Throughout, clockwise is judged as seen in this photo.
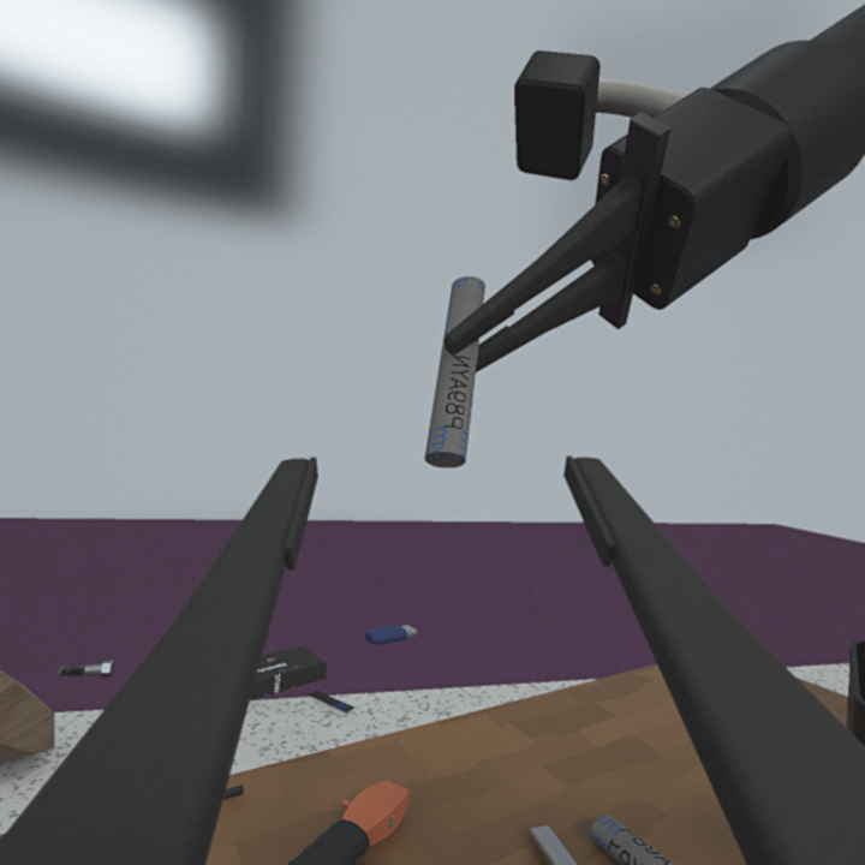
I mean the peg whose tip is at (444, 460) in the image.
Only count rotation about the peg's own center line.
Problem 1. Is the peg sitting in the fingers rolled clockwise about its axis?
No

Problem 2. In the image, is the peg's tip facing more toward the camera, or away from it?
Toward
